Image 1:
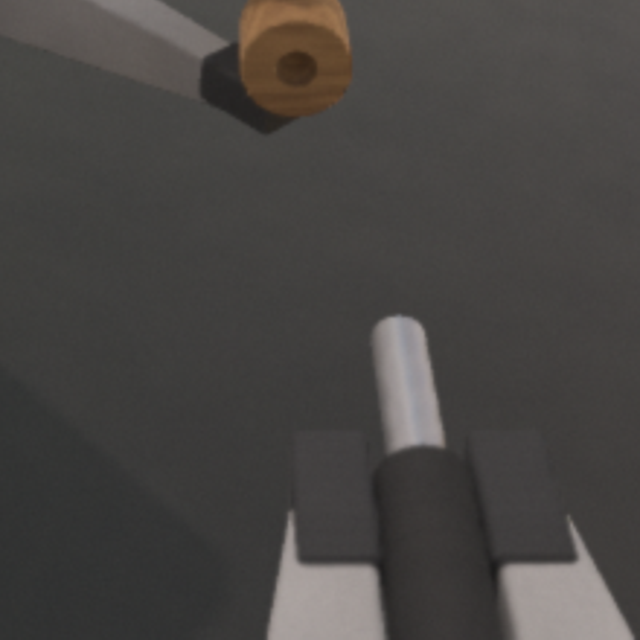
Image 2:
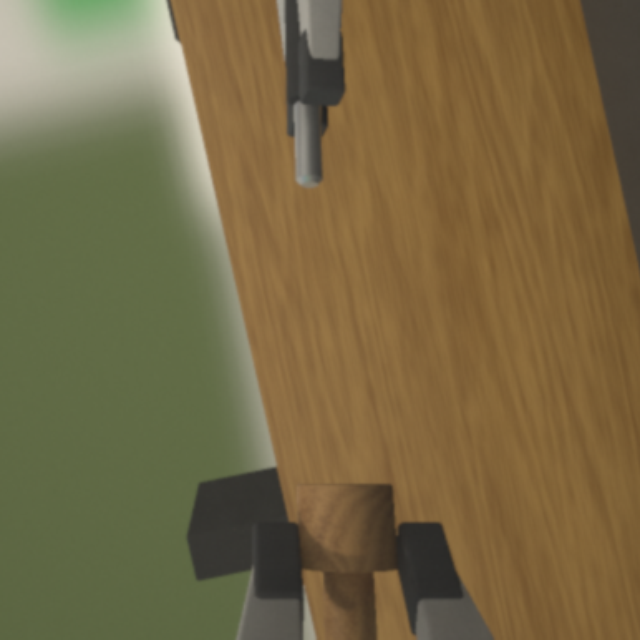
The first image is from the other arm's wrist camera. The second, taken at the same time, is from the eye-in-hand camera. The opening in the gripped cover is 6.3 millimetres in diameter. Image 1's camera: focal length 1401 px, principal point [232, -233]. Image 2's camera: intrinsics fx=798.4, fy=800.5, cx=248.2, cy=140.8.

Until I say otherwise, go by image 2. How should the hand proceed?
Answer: Shift the gripped cover 4.6 mm left and 7.3 mm farther from the camera. Then push it straight on.
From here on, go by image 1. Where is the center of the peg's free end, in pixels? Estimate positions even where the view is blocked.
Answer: [396, 331]
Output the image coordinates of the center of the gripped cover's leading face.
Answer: [296, 69]
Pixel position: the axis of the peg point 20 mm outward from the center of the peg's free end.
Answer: [378, 215]
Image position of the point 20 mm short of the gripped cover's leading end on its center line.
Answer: [290, 4]
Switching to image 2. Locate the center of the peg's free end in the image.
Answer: [309, 184]
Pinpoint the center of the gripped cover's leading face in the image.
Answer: [344, 484]
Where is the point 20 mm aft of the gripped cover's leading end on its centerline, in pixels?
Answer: [350, 615]
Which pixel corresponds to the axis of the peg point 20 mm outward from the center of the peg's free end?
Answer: [312, 277]
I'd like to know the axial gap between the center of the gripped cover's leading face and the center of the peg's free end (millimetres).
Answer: 58.8 mm
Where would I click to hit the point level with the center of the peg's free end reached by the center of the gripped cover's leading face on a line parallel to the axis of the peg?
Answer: [331, 171]
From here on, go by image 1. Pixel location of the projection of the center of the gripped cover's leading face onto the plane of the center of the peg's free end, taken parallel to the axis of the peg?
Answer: [321, 353]
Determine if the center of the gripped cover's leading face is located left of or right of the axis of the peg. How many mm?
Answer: left, 8.5 mm
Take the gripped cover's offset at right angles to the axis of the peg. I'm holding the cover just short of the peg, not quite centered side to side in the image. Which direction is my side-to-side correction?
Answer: Rightward.
